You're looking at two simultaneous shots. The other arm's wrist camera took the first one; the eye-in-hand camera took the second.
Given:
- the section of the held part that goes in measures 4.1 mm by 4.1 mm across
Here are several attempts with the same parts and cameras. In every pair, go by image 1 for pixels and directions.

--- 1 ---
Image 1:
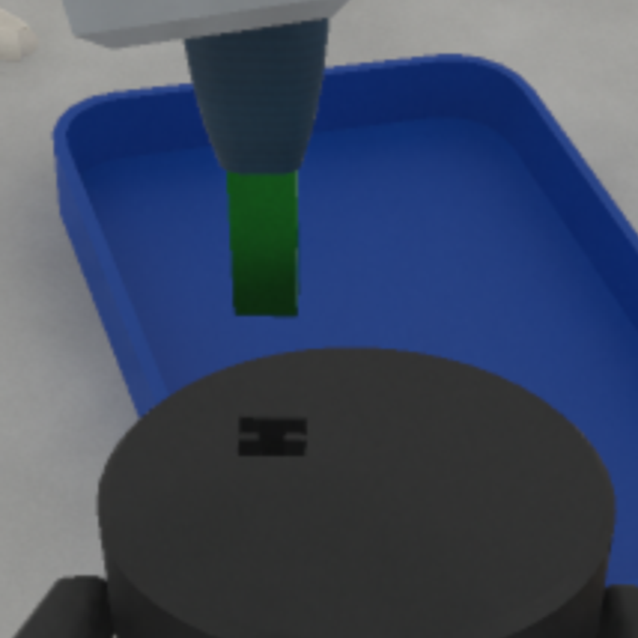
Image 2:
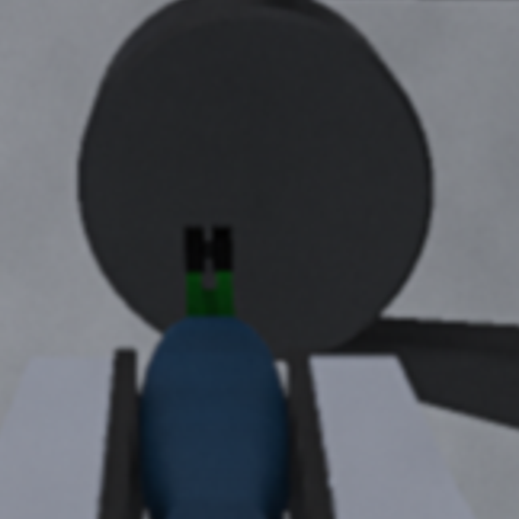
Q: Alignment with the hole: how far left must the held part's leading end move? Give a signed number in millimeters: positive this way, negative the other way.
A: 0
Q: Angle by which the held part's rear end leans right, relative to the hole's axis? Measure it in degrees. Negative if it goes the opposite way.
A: 0
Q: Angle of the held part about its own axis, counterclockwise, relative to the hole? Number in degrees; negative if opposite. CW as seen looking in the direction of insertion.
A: 0
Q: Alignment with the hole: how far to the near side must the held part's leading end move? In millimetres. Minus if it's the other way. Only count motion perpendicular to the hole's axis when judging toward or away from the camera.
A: 0
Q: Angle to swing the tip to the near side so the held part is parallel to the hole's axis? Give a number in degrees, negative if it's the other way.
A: 0
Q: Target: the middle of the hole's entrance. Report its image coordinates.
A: (272, 435)
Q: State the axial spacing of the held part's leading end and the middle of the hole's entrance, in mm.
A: 11 mm

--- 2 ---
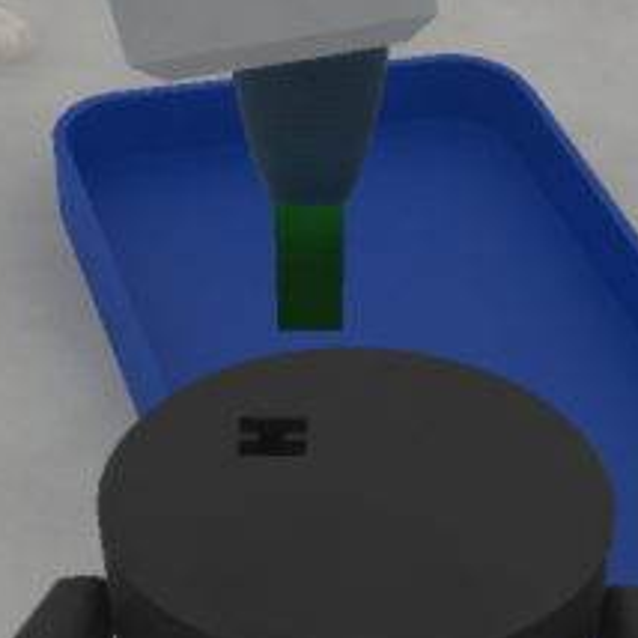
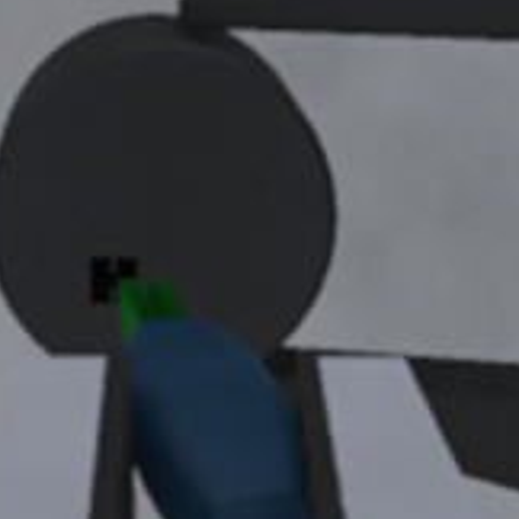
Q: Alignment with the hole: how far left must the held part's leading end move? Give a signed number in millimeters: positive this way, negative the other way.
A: 3
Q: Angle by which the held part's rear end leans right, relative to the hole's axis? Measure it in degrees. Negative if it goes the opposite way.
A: 0
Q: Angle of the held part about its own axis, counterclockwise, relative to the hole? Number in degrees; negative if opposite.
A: 2
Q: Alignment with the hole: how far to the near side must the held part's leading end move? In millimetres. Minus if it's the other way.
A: -3
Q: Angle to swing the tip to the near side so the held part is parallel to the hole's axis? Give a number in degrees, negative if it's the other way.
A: 10
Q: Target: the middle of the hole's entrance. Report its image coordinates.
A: (272, 435)
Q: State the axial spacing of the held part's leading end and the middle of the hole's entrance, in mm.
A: 11 mm
